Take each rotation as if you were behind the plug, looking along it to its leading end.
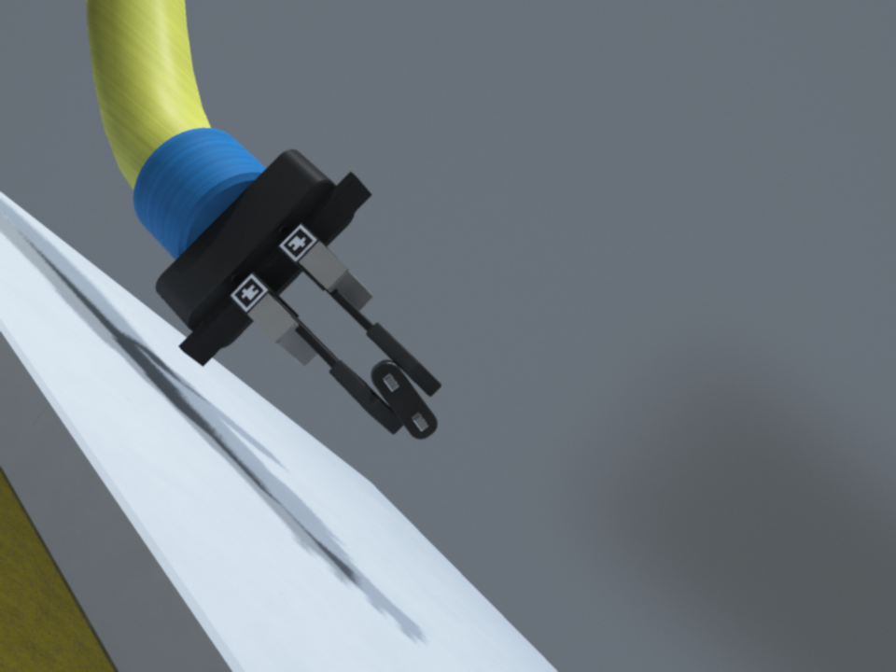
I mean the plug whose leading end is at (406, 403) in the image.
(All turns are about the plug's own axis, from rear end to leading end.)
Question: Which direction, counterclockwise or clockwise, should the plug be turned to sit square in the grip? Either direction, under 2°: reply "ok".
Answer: clockwise
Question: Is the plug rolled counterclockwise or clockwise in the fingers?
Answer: counterclockwise
